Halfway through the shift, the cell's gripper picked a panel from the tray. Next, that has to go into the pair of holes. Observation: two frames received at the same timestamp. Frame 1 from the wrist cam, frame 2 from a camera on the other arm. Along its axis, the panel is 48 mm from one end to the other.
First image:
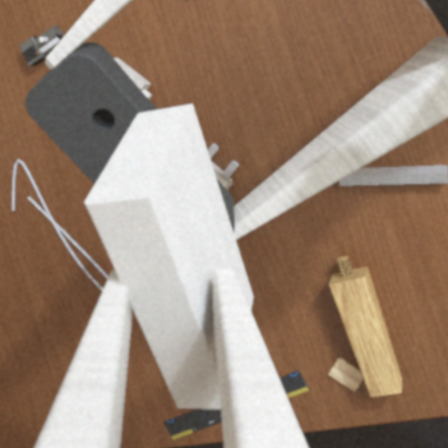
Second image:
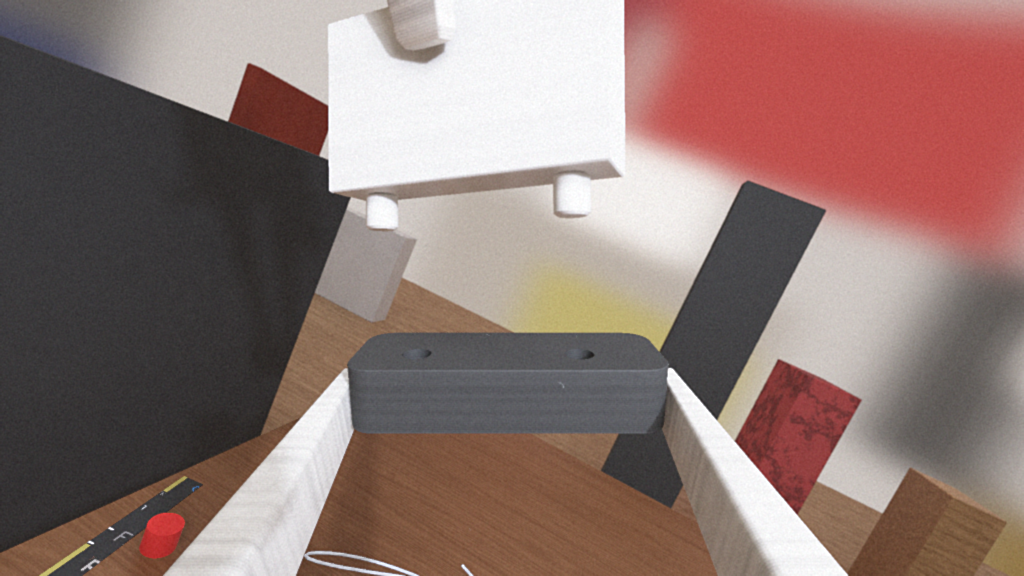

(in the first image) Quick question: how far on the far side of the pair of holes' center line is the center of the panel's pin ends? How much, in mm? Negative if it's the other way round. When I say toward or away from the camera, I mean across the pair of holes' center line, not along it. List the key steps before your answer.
The first image: leading end at [206, 194], pair of holes at [146, 168]
The second image: leading end at [468, 223], pair of holes at [498, 354]
Let g be the gap along the axis, d the offset away from the first image's camera, and s the offset to the right in the first image
s ≈ 20.1 mm
In the first image it looks 3.1 mm out along the axis: 0.43 g + 0.9 d - 0.1 s = 3.1
In the second image it looks 28.5 mm out along the axis: 0.93 g + 0.27 d - 0.23 s = 28.5
Solving: g = 39.4 mm, d = -13.2 mm
So: -13.2

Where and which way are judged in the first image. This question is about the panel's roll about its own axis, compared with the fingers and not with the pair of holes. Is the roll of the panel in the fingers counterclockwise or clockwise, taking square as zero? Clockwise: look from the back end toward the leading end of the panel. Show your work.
Across its leading end, its midline runs from [194, 195] to [217, 192]
Square in the fingers, that would run from [194, 192] to [218, 195]
So it's rolled about 17° counterclockwise
So: Counterclockwise

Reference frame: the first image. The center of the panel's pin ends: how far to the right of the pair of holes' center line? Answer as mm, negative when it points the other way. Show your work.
Leading end at [206, 194], pair of holes at [146, 168]
Gap along the axis ≈ 39.4 mm
Pushed straight in, it lands at [208, 142]
Its miss has a component of 56.7 px right
Scale that way ≈ 2.82 px/mm
Offset = 56.7 / 2.82 = 20.1 mm
So: 20.1

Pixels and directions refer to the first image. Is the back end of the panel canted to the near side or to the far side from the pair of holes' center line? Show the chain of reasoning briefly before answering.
Leading end at [206, 194]
30 mm back along its center line: [183, 263]
If it were straight, that would be at [204, 250]
The difference has a component of 17.7 px to the far side
At about 3.42 px/mm, that's 17.7 / 3.42 = 5.2 mm
Its back end leans asin(5.2 / 30) = 10° that way, so its leading end points to the near side
So: Far side

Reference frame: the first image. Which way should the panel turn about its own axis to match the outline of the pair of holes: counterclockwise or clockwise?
Counterclockwise

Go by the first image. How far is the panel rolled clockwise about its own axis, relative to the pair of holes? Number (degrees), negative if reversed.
23

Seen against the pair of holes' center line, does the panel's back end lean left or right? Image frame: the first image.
Left
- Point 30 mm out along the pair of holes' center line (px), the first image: [136, 208]
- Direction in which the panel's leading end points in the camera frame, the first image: [0.24, -0.54, 0.81]
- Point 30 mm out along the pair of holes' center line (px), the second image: [497, 250]
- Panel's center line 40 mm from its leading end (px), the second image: [467, 42]
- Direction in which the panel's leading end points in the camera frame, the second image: [0.01, 1.00, -0.01]
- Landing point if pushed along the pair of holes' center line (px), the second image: [471, 389]

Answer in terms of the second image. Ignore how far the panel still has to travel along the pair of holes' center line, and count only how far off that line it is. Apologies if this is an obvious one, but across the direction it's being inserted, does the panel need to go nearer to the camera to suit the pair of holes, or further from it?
further

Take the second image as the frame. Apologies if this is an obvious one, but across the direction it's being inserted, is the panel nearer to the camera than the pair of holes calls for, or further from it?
nearer
